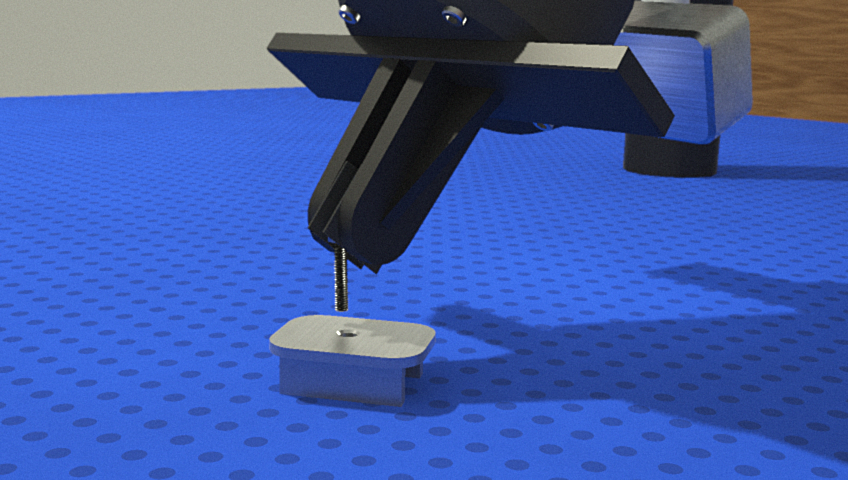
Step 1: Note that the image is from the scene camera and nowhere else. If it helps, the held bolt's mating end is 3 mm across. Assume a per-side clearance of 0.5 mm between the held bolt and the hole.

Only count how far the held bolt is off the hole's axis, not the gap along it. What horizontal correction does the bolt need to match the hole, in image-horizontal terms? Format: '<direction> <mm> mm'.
right 1.4 mm

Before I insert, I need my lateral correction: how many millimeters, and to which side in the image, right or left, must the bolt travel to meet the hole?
1.4 mm, right

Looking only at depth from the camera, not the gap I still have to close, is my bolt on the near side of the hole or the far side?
It's on the far side.

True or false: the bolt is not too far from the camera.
False
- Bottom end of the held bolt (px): [341, 310]
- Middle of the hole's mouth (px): [348, 333]
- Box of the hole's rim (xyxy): [338, 330, 357, 336]
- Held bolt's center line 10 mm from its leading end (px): [341, 265]
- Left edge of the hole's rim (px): [338, 333]
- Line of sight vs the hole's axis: 72°
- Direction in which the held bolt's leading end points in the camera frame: [0.00, 0.98, 0.21]
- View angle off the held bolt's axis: 74°
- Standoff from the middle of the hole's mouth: 3.1 mm
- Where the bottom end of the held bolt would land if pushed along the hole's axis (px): [341, 323]
